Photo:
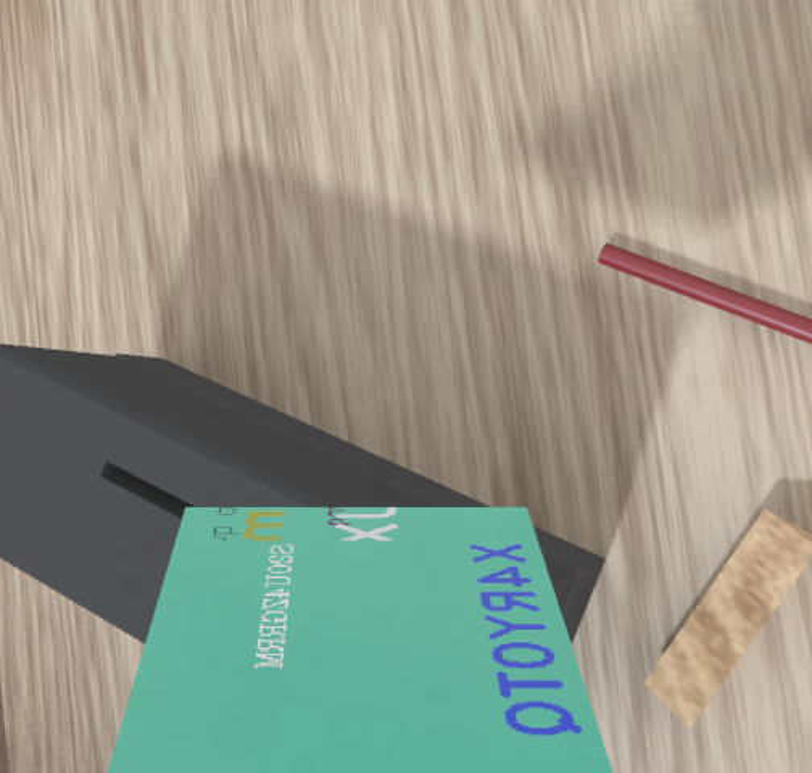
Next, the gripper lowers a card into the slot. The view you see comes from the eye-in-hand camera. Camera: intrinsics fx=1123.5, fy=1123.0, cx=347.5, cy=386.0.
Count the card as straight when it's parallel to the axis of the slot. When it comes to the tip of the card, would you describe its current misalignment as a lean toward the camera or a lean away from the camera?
Away

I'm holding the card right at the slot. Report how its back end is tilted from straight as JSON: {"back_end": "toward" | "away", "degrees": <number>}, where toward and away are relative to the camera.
{"back_end": "toward", "degrees": 22}

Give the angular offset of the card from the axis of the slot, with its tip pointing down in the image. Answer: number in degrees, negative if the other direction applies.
-27

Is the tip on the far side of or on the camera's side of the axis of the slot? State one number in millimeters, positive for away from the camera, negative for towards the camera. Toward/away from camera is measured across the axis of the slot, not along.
-33

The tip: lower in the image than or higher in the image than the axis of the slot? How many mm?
0 mm

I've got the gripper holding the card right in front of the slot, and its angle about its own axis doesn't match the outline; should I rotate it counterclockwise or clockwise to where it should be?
Rotate it 17° clockwise.

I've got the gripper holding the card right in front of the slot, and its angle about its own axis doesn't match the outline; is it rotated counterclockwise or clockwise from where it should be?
It's rotated 17° counterclockwise from where it should be.

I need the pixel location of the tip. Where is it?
x=356, y=508

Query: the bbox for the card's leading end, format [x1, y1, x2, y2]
[194, 506, 517, 511]

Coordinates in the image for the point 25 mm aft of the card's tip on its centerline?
x=357, y=591

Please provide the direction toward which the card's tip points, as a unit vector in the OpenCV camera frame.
[0.00, -0.36, 0.93]

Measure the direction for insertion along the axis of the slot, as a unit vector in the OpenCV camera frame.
[0.43, 0.04, 0.90]

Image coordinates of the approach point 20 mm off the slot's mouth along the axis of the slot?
x=155, y=538

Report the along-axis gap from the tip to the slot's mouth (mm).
12

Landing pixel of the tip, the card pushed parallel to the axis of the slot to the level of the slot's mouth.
x=385, y=504

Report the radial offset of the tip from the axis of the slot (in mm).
33
